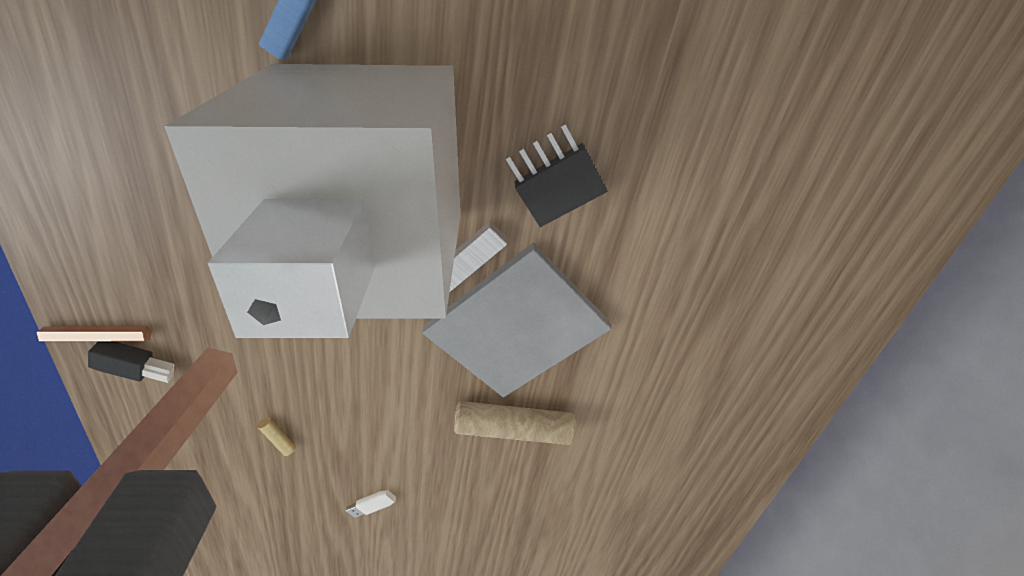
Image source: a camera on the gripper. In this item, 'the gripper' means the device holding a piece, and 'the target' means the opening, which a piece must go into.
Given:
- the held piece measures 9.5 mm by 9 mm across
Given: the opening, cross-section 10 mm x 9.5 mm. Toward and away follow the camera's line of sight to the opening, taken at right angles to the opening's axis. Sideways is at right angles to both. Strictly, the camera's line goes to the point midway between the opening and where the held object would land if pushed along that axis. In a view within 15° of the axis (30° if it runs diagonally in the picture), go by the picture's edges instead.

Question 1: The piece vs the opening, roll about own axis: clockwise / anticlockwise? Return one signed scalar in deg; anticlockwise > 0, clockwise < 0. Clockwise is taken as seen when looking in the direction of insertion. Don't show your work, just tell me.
0
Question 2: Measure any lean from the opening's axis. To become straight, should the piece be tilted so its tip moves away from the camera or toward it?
It should be tilted so its tip moves toward the camera.
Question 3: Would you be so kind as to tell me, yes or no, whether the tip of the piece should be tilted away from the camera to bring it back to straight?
No
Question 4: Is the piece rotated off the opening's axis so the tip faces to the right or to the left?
Right
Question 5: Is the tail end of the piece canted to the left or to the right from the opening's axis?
Left
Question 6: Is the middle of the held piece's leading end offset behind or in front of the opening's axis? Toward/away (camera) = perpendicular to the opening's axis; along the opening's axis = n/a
In front
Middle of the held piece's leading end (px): (218, 363)
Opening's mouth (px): (264, 312)
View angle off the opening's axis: 43 deg
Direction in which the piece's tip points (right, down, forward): [-0.02, -0.46, 0.89]
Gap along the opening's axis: 27.2 mm
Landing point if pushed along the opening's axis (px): (259, 300)
